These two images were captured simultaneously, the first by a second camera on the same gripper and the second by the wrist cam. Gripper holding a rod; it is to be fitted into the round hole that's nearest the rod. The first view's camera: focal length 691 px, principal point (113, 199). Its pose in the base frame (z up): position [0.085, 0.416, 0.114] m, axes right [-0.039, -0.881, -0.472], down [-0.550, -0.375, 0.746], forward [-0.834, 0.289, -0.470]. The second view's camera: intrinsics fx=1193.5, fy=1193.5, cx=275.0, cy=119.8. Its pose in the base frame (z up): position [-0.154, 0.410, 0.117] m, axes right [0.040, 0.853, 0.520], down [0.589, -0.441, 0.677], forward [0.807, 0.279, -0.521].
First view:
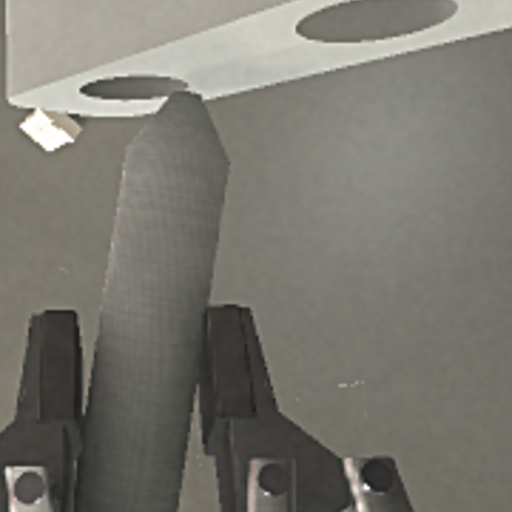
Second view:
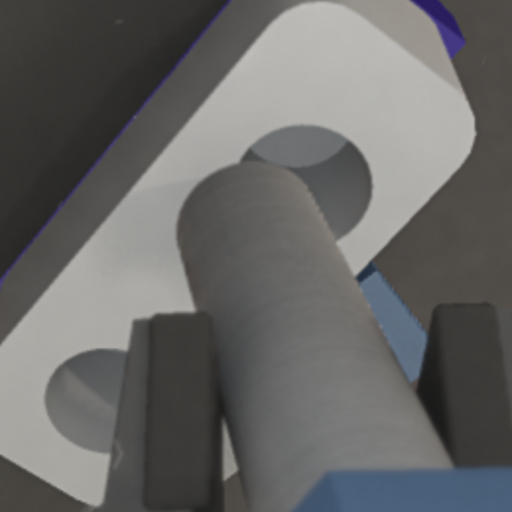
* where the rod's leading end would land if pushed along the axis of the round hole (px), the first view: (187, 88)
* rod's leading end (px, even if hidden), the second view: (232, 188)
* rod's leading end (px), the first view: (187, 94)
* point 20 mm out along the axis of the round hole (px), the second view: (308, 260)
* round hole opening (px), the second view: (302, 188)
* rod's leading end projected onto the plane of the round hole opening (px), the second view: (233, 185)
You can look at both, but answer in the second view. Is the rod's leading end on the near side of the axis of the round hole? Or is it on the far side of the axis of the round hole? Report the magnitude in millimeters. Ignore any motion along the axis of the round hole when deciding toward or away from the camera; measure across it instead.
near side, 0.8 mm
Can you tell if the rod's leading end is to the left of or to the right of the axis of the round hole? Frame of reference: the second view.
left
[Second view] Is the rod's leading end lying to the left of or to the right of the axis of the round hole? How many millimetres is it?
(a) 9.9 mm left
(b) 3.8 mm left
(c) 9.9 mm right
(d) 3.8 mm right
a
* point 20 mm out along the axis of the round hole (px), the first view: (137, 197)
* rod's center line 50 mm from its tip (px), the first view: (145, 364)
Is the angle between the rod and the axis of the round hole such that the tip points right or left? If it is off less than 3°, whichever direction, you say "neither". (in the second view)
left
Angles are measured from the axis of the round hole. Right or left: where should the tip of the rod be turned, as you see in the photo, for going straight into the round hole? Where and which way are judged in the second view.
right
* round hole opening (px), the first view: (133, 88)
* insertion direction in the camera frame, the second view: [-0.02, -0.41, 0.91]
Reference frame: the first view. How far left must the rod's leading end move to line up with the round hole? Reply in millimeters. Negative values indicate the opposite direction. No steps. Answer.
9.8
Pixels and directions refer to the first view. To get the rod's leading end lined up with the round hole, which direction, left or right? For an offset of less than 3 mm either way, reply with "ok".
left
